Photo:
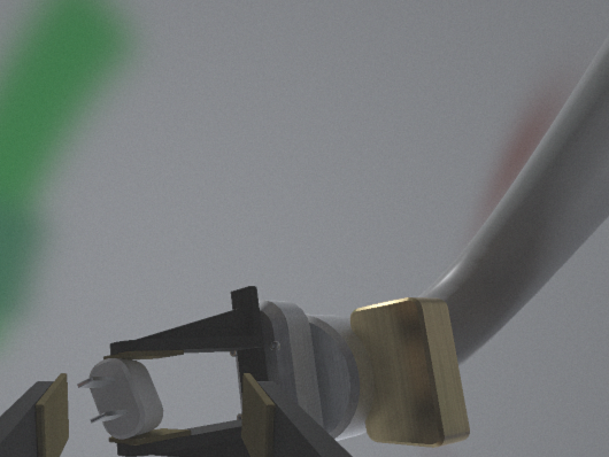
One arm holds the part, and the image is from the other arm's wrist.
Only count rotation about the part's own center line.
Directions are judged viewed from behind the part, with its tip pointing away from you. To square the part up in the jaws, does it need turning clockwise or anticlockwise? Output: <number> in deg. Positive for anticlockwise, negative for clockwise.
+20

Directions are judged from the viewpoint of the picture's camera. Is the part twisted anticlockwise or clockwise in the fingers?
Anticlockwise

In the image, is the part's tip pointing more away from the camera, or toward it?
Toward

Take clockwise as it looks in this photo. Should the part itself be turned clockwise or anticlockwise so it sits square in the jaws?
Clockwise
